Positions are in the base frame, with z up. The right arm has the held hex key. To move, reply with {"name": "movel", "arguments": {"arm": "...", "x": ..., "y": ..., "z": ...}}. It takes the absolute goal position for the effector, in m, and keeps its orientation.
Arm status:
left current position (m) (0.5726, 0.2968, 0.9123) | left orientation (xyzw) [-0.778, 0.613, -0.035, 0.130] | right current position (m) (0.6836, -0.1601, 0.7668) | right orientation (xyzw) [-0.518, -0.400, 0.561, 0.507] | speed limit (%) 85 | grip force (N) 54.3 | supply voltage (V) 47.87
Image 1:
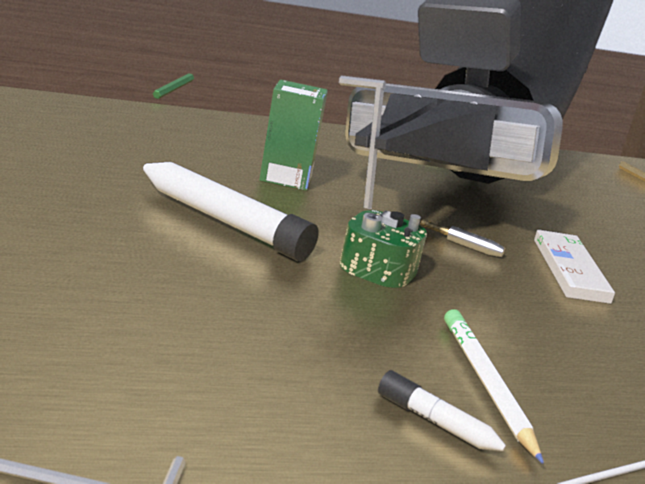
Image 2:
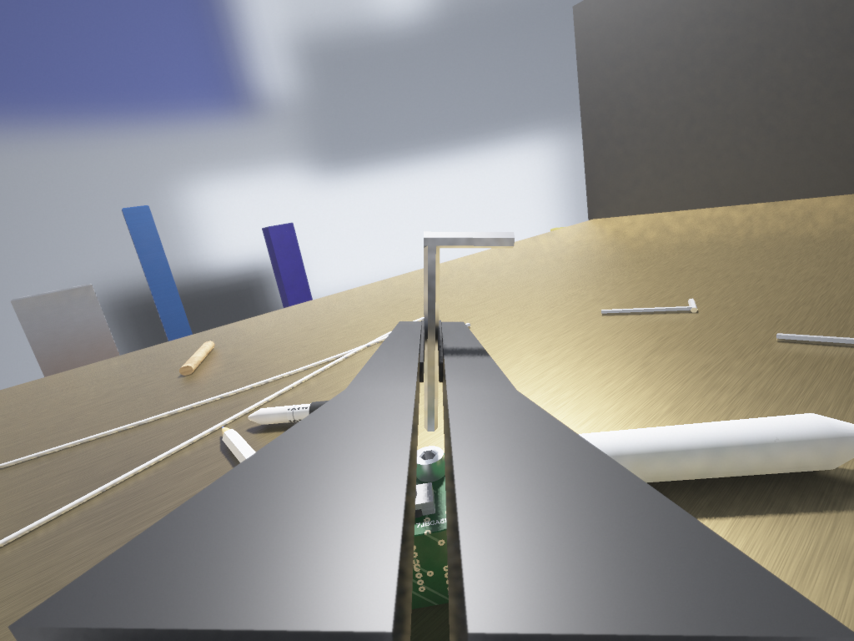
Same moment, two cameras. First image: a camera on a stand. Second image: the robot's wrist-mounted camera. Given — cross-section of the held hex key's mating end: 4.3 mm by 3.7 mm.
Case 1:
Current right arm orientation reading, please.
[-0.518, -0.400, 0.561, 0.507]
